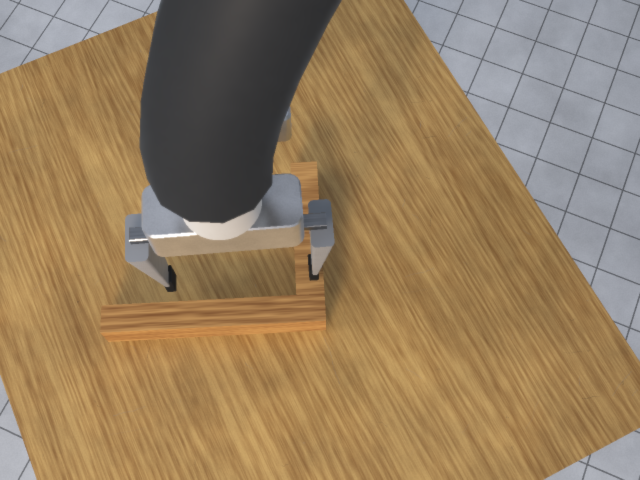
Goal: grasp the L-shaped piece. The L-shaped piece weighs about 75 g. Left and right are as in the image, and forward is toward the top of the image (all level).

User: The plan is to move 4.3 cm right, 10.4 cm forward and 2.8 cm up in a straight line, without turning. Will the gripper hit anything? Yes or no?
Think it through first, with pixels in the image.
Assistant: Path of the gripper's tip: (242, 277) to (303, 129)
Height above the table: 2.5 cm to 5.2 cm
Nothing is in the way.
Answer: No
